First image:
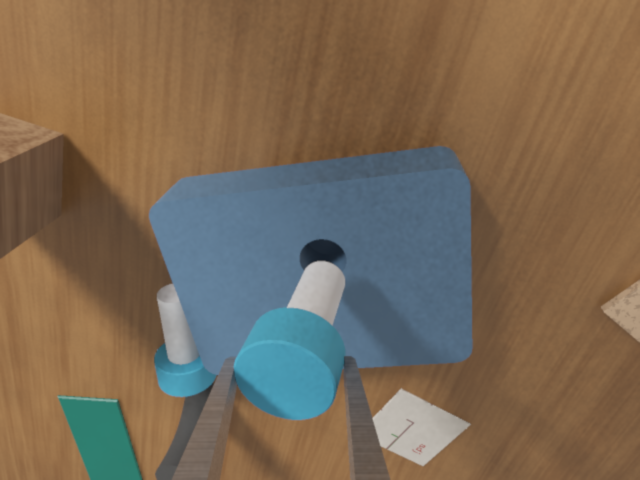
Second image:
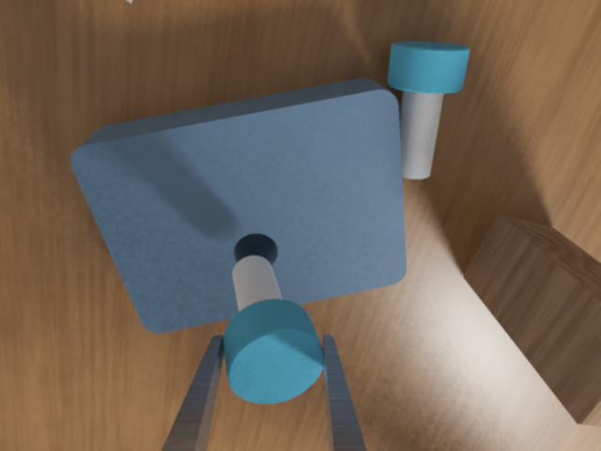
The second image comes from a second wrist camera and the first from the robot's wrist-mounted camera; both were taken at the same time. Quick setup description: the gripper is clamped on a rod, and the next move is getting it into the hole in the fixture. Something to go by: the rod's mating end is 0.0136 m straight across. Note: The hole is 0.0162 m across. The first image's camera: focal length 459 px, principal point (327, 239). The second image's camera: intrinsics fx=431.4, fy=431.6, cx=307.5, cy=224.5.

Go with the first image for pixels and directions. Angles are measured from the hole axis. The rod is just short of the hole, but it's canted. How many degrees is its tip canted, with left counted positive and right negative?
-7°

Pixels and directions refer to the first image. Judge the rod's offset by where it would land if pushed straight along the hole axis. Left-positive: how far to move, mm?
1 mm

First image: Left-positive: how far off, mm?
-1 mm

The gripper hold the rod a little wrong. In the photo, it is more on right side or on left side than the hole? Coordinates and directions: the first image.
Right side
